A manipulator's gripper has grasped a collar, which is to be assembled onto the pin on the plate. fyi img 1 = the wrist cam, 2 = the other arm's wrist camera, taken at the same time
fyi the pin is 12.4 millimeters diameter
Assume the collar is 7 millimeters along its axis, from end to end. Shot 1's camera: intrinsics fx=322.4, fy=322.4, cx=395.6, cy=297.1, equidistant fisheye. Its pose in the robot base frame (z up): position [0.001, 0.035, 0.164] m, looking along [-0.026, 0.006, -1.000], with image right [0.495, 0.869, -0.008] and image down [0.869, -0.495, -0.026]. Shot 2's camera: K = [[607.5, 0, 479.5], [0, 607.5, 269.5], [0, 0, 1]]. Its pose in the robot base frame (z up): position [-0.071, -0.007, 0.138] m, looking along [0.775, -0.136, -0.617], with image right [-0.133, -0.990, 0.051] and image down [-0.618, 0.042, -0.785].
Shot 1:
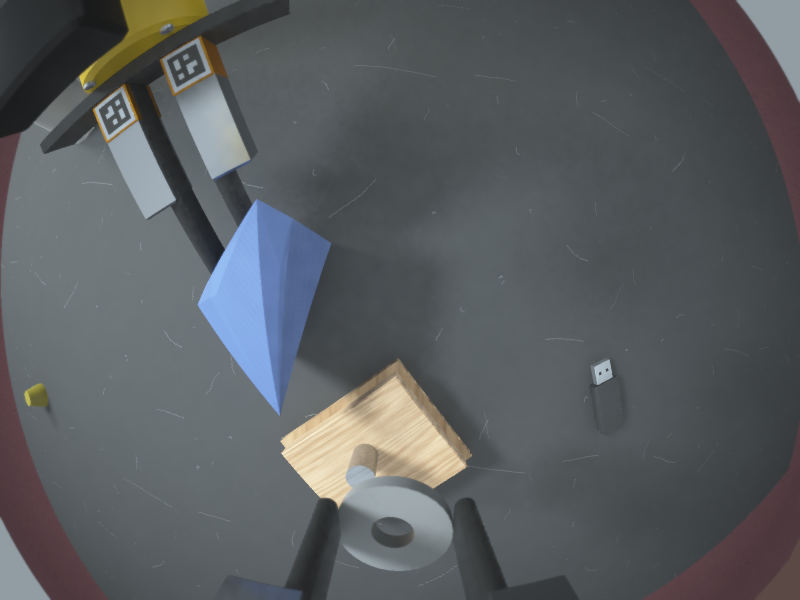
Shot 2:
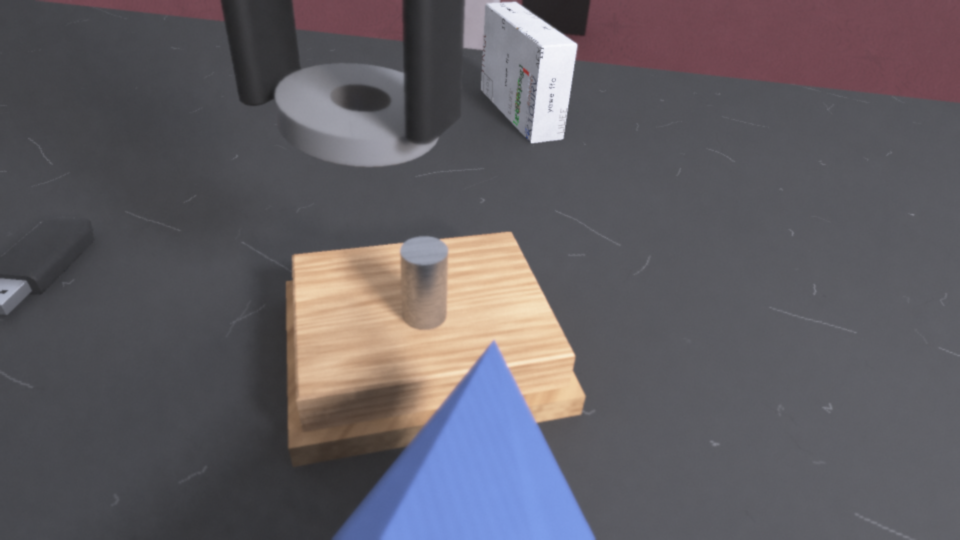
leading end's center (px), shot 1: [395, 520]
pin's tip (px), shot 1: [360, 478]
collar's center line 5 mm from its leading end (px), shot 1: [393, 530]
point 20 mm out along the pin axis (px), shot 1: [354, 504]
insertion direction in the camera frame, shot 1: [0.01, 0.03, 1.00]
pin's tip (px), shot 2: [424, 250]
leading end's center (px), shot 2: [360, 124]
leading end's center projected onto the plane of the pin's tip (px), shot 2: [368, 240]
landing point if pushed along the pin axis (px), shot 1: [396, 473]
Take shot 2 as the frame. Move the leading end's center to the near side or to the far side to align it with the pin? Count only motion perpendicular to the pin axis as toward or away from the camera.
near side
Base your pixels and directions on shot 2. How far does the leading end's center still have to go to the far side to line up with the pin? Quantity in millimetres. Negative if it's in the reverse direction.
-5
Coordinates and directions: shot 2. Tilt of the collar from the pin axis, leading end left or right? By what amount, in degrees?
left, 6 deg
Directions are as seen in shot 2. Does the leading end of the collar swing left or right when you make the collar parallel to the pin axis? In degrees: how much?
right, 6 deg
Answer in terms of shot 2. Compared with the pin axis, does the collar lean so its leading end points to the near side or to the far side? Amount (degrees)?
far side, 3 deg
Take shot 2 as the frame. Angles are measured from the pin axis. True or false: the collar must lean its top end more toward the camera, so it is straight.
False
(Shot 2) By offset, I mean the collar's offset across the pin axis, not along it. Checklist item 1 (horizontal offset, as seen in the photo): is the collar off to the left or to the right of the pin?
Left
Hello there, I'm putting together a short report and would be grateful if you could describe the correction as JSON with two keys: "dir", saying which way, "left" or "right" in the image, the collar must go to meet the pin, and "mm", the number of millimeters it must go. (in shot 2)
{"dir": "right", "mm": 14}
